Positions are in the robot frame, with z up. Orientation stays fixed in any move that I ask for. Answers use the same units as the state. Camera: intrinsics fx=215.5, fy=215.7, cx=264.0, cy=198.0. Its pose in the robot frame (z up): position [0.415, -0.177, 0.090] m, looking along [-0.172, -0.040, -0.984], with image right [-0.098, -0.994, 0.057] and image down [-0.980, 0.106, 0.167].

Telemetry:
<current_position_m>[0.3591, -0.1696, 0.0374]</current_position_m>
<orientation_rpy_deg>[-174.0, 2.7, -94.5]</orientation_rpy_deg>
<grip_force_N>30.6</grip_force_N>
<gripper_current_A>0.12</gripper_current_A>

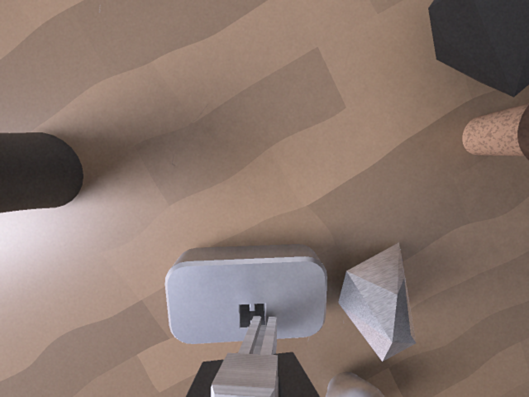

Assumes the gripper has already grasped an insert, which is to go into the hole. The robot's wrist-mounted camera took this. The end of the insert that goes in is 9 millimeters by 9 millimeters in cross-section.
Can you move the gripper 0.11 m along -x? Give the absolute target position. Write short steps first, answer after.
Now at [0.3591, -0.1696, 0.0374]
Move by [-0.1100, 0.0000, 0.0000]
x: 0.3591 - 0.1100 = 0.2491
y: -0.1696 + 0.0000 = -0.1696
z: 0.0374 + 0.0000 = 0.0374
So: [0.2491, -0.1696, 0.0374]
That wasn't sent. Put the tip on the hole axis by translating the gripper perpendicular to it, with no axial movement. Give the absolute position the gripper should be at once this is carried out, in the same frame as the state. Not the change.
[0.3636, -0.1652, 0.0374]
